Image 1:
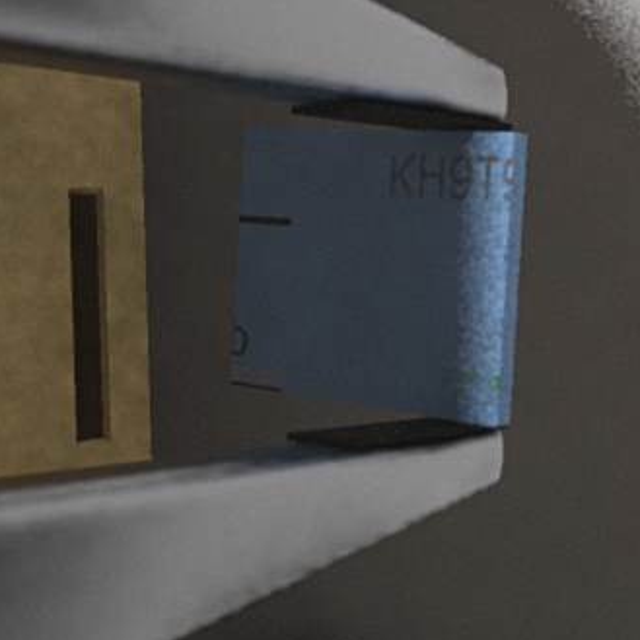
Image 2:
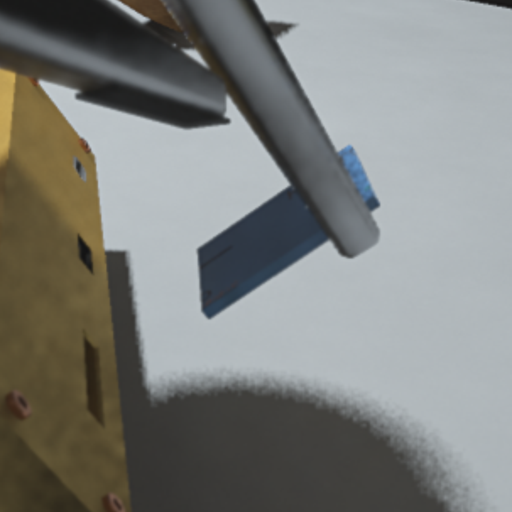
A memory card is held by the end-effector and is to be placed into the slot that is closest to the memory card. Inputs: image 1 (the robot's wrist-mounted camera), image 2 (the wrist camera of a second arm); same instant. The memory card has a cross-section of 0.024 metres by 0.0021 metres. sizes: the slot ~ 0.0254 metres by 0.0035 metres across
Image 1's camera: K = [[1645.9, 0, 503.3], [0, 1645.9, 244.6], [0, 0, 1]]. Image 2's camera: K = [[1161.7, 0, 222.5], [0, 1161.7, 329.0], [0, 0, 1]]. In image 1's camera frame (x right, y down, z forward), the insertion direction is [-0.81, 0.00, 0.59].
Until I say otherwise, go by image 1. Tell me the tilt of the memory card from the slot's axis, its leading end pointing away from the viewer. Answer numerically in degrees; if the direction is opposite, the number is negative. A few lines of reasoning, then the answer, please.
If it were straight, the memory card would be seen about 45° from end-on
It's seen about 43° from end-on
Its rear end leans 45 - 43 = 2° toward the viewer, so its leading end points away from the viewer
Final answer: 2
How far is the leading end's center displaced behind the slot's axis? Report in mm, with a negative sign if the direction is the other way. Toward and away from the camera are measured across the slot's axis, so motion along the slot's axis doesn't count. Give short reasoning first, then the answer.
Image 1: leading end at [244, 255], slot at [90, 317]
Image 2: leading end at [202, 283], slot at [93, 376]
Let g be the gap along the axis, d the offset away from image 1's camera, and s the offset downward in image 1
s ≈ -6.4 mm
In image 1 it looks 13.7 mm out along the axis: 0.64 g + 0.77 d + 0.02 s = 13.7
In image 2 it looks 23.3 mm out along the axis: 0.96 g + 0.1 d - 0.26 s = 23.3
Solving: g = 22.6 mm, d = -0.8 mm
Final answer: -0.8
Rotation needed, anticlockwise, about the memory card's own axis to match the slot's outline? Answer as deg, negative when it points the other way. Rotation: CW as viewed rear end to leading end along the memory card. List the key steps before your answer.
Across its leading end, its midline runs from [237, 383] to [251, 127]
Matched to the slot, that would run from [242, 382] to [245, 127]
So it's rolled about 3° clockwise
Final answer: 3
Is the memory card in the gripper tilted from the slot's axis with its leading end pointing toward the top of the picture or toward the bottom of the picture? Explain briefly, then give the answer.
Leading end at [244, 255]
30 mm back along its center line: [493, 278]
If it were straight, that would be at [502, 256]
The difference has a component of 22.0 px toward the bottom of the picture
At about 12.08 px/mm, that's 22.0 / 12.08 = 1.8 mm
Its rear end leans asin(1.8 / 30) = 3° that way, so its leading end points toward the top of the picture
Final answer: Up
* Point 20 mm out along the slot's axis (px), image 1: [228, 322]
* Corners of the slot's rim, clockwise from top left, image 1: [72, 193], [99, 192], [107, 438], [80, 443]
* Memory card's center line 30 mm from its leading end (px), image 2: [354, 180]
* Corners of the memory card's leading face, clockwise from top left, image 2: [196, 249], [203, 258], [208, 320], [200, 310]
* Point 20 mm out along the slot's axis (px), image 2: [194, 310]
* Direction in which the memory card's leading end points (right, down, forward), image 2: [-0.81, 0.54, 0.23]
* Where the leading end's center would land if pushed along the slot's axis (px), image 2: [91, 355]
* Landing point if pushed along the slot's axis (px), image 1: [85, 254]
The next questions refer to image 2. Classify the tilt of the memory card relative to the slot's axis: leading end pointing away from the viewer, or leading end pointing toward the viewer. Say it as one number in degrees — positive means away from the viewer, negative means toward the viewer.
4
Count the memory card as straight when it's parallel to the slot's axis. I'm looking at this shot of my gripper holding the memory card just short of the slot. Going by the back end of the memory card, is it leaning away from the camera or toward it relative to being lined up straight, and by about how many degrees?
Toward the camera, 4°
